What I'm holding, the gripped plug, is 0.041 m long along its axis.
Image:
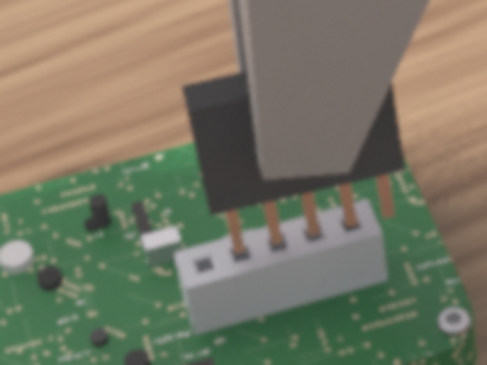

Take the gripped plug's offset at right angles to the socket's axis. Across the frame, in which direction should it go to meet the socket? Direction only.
left
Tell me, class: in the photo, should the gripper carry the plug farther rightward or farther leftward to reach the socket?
It should carry it farther leftward.
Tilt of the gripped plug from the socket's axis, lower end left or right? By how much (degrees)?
right, 2 deg
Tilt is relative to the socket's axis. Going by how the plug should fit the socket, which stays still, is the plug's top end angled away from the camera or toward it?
The top end is angled 7 degrees away from the camera.
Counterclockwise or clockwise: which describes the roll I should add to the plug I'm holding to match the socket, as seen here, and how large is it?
Counterclockwise, 4°.
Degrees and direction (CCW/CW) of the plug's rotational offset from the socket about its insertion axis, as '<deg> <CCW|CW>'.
4 CW
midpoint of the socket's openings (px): [277, 243]
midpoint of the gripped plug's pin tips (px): [313, 231]
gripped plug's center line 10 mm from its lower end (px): [307, 194]
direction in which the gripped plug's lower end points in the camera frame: [0.15, 0.83, 0.54]
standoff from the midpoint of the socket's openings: 3 mm
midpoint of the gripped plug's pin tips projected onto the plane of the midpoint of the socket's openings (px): [315, 240]
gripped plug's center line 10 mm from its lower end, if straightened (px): [308, 198]
